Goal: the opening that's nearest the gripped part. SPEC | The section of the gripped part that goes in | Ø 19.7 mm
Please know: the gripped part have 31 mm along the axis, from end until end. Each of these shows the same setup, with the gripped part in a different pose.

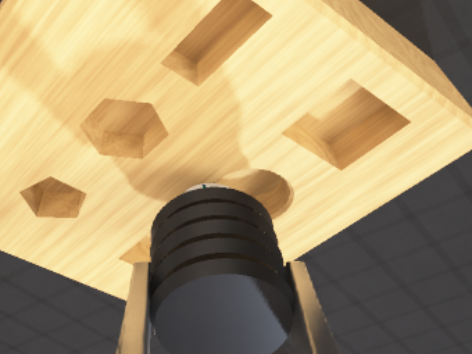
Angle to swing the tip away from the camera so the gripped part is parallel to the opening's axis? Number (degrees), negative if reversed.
-10
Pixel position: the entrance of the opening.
(250, 198)
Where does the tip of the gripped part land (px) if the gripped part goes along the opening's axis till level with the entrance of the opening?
(208, 204)

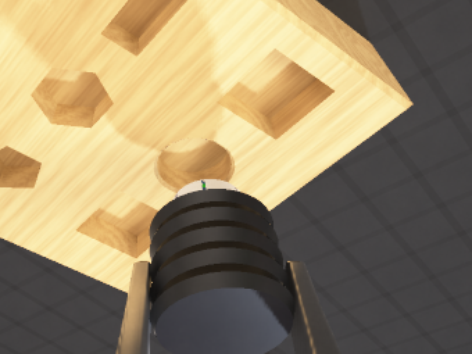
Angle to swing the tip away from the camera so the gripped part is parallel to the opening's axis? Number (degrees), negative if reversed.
0
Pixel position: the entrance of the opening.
(194, 168)
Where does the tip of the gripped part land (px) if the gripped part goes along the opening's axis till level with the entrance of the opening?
(204, 168)

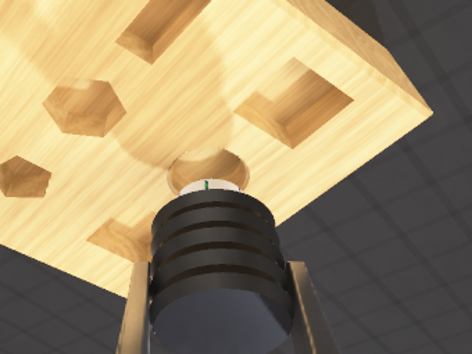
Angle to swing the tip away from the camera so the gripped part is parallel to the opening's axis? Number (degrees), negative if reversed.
0
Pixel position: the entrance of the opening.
(208, 177)
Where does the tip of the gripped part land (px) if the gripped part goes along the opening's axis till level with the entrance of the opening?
(208, 177)

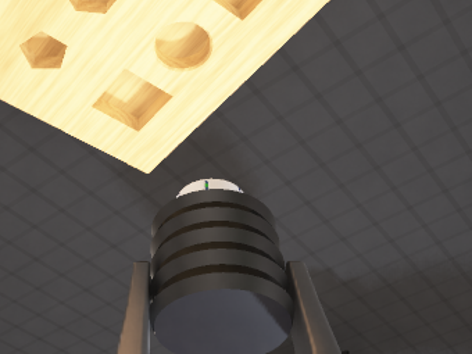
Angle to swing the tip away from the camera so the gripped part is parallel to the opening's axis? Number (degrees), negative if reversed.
0
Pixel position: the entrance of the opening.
(182, 47)
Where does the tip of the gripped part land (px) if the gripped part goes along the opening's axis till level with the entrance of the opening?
(189, 59)

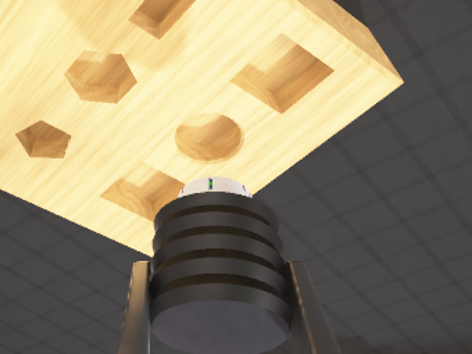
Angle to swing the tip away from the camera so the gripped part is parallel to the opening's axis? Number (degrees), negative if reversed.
4
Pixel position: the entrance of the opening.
(207, 139)
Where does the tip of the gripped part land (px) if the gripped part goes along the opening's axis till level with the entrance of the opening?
(207, 123)

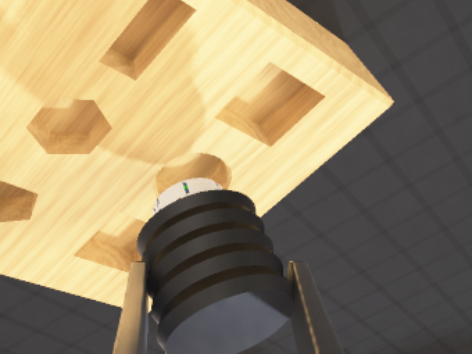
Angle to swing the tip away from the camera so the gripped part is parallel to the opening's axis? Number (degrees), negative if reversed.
4
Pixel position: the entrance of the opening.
(192, 181)
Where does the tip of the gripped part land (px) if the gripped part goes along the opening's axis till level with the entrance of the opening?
(181, 168)

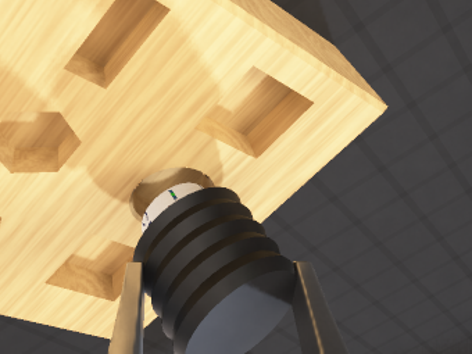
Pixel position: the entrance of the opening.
(172, 198)
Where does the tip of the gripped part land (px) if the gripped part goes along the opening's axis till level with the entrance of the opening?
(171, 201)

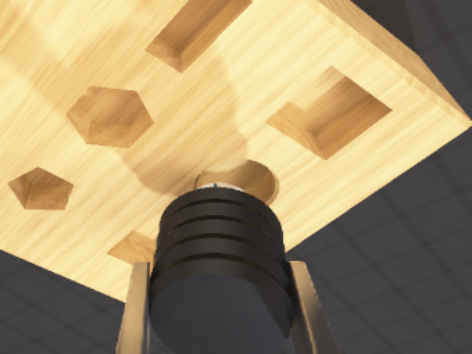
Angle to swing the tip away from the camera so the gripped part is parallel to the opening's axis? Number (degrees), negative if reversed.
-8
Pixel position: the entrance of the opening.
(236, 189)
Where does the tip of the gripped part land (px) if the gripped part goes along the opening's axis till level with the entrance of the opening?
(218, 198)
